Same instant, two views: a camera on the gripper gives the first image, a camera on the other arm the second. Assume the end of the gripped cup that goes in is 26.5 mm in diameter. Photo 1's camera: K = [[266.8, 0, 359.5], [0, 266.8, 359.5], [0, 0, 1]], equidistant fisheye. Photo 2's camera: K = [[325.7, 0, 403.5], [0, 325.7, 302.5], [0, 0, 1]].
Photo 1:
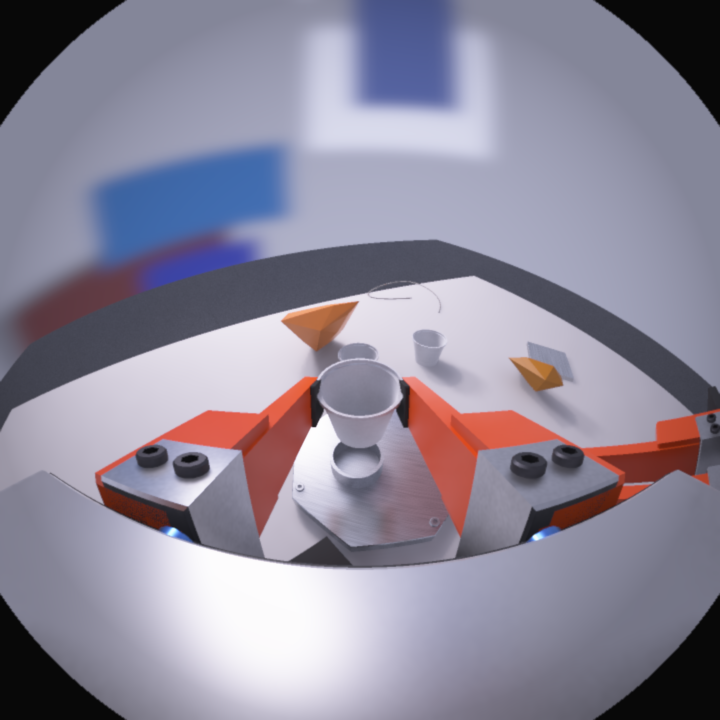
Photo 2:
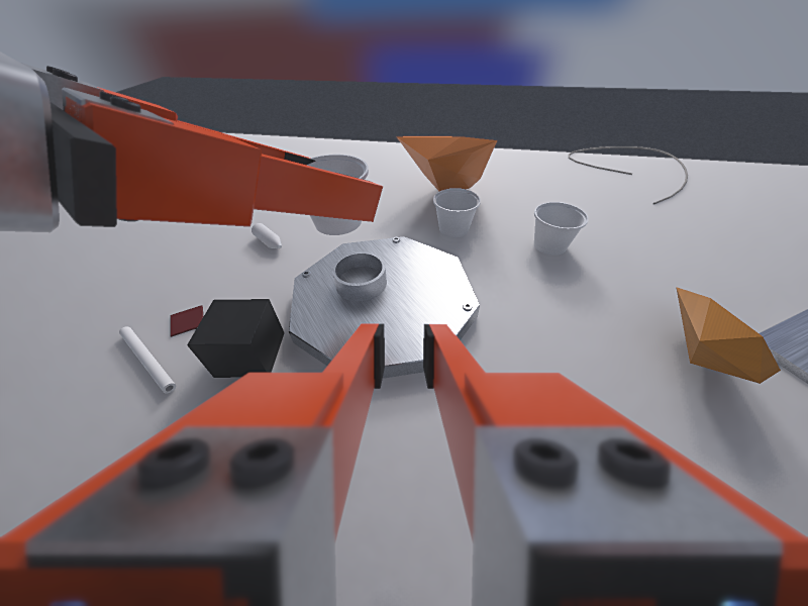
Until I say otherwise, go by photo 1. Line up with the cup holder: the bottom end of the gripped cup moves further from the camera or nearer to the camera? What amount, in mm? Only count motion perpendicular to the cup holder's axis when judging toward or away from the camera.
10.9 mm further
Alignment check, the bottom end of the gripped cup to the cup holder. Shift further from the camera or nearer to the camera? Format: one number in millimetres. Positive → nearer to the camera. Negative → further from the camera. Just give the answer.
-10.9
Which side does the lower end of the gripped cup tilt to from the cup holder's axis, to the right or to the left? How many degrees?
0 degrees
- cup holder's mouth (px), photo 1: (356,454)
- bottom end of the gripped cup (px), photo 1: (359,427)
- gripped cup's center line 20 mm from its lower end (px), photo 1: (359,400)
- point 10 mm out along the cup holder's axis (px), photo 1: (356,446)
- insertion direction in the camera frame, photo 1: [0.00, 0.81, 0.58]
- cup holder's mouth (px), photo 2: (358,267)
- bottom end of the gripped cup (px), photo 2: (338,222)
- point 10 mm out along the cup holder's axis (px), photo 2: (357,256)
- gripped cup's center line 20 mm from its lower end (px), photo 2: (332,189)
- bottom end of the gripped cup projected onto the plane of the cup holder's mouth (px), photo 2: (349,277)
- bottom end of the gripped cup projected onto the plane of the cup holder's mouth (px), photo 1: (359,468)
